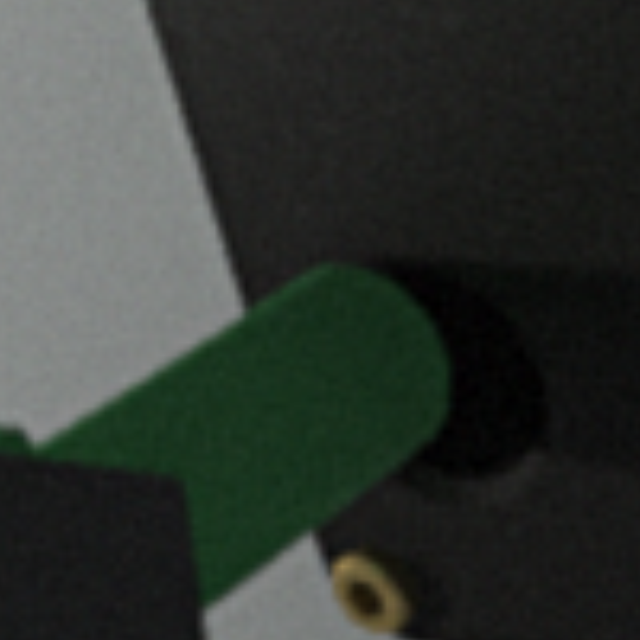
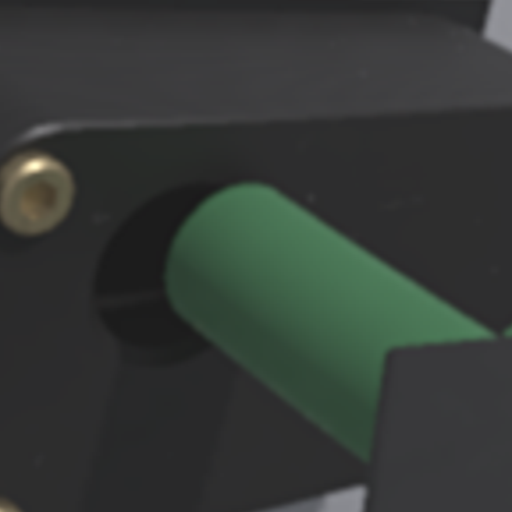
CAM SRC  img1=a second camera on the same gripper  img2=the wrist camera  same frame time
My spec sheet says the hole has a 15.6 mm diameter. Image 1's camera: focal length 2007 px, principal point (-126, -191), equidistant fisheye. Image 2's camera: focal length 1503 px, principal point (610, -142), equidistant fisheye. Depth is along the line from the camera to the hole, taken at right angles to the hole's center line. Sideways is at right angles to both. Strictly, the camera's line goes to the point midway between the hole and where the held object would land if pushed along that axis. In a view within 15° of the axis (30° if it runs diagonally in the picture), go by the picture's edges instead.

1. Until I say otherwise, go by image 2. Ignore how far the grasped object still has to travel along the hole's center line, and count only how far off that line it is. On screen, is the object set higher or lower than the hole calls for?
higher
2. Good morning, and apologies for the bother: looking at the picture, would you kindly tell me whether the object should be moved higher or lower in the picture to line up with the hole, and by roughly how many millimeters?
Lower, by 4 mm
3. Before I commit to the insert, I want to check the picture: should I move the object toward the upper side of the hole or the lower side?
Move it toward the lower side in the picture.
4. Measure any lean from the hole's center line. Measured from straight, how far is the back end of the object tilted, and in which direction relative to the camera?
2°, away from the camera
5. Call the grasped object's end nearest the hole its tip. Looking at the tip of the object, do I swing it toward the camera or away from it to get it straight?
Away
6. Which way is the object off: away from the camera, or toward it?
away
